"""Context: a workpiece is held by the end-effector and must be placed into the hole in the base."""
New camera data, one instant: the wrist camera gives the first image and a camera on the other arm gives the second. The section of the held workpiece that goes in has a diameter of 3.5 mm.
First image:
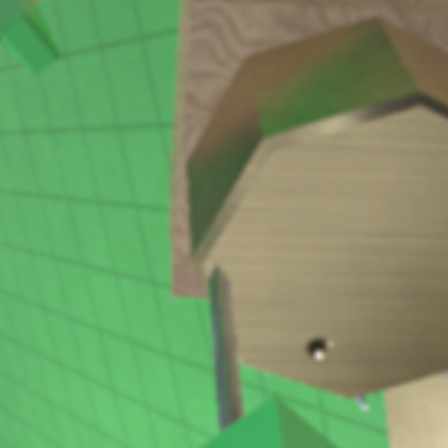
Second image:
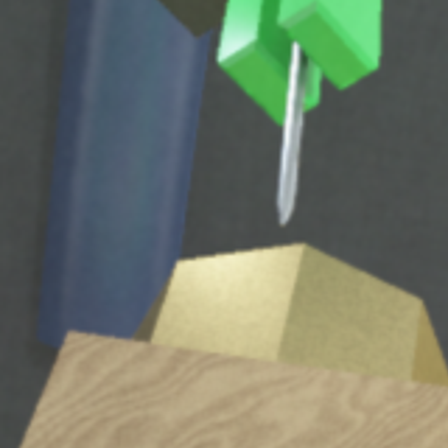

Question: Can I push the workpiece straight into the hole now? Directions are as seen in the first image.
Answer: Not yet. Tilt the workpiece's tail end 6° away from the viewer, pivoting on its tip. Move the workpiece 1.5 cm to the right and 2.9 cm away from the viewer. Then guide it straight in.
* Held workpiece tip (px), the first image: (217, 265)
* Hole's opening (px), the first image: (317, 347)
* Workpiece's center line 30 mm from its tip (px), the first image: (227, 380)
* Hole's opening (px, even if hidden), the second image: (386, 340)
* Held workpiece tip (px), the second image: (283, 224)
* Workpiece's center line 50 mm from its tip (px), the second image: (298, 79)
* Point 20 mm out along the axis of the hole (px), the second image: (396, 277)
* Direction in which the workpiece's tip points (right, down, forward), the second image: [0.07, 0.73, -0.68]
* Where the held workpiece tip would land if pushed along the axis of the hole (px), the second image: (277, 247)
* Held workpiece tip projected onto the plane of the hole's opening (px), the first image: (214, 240)

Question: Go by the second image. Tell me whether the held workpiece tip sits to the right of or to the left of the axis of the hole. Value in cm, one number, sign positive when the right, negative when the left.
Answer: -2.6

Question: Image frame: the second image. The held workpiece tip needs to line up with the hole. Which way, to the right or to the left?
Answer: Right

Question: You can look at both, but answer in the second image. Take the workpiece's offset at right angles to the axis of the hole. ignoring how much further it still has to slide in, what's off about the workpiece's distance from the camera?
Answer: it's too close

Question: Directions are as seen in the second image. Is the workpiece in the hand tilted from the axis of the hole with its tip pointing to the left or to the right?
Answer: Right

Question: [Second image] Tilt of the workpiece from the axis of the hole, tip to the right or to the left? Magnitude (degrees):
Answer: Right, 6°
